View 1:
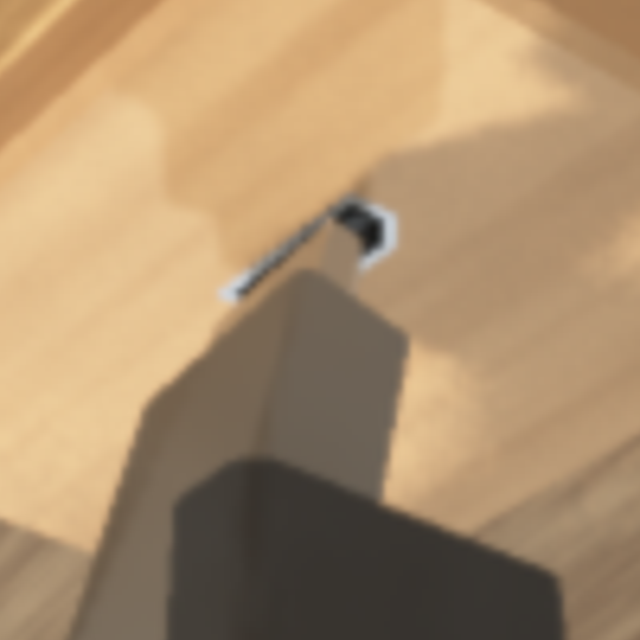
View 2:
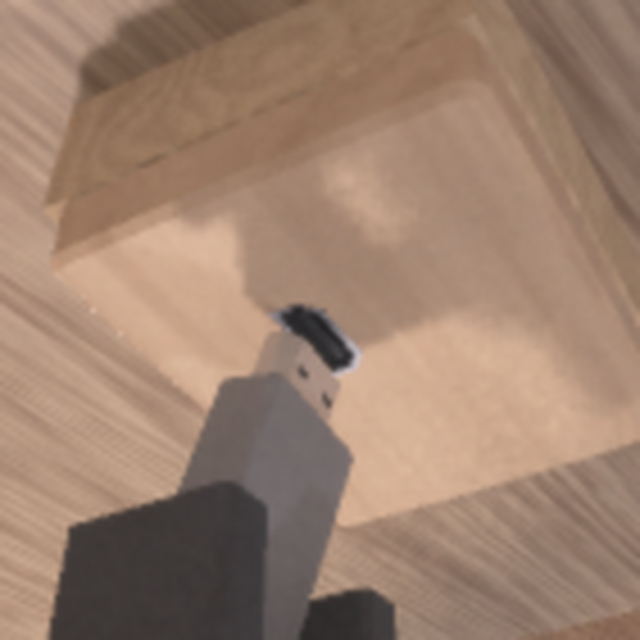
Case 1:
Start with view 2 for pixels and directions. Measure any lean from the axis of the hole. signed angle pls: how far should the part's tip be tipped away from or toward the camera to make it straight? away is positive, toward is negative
+3°
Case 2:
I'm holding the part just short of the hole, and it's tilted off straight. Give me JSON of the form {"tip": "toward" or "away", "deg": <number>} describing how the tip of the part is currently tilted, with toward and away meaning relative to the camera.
{"tip": "toward", "deg": 3}
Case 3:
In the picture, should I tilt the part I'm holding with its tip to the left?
Yes
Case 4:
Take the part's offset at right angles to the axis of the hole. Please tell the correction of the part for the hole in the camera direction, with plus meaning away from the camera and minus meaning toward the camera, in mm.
-0.8 mm
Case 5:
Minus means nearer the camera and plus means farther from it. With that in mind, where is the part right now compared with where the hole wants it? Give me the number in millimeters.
+0.8 mm
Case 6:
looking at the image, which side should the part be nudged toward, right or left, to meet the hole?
right
